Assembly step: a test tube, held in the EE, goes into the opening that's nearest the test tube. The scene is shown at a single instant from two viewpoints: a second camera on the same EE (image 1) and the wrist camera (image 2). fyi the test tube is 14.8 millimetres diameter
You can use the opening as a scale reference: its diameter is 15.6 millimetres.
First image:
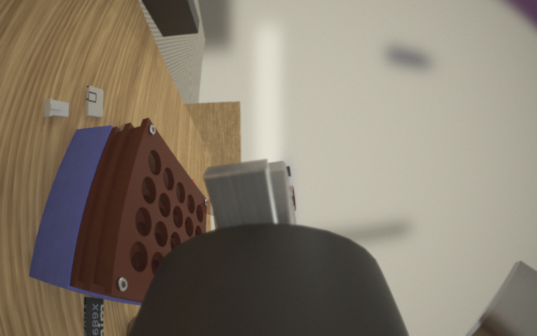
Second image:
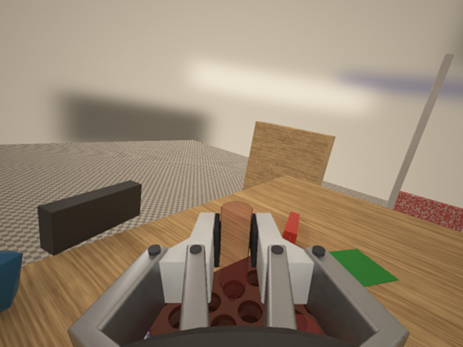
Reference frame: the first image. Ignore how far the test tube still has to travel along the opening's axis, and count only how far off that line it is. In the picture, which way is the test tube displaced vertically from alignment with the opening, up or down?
Down
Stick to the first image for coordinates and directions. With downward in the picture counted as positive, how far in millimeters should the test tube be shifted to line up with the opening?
-3.8 mm
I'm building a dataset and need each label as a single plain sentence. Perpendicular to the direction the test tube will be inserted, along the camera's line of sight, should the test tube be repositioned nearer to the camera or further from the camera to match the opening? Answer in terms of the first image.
It should be repositioned nearer to the camera.
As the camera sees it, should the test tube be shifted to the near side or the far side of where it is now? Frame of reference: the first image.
the near side
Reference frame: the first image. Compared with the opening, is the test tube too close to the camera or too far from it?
Too far
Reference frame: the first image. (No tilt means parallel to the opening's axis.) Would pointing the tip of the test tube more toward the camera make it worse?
Yes
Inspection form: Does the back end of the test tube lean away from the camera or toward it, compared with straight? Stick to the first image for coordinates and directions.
The back end leans 2° away from the camera.
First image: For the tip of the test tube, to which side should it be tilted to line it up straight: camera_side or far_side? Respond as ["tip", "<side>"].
["tip", "far_side"]
